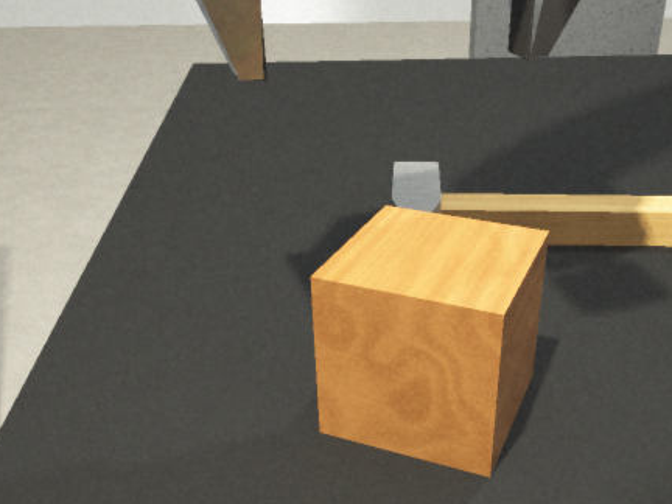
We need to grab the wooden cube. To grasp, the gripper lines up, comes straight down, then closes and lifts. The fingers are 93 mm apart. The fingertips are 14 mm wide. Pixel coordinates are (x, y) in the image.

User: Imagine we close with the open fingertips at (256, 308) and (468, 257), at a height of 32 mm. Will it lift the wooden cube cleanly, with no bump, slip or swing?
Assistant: No.
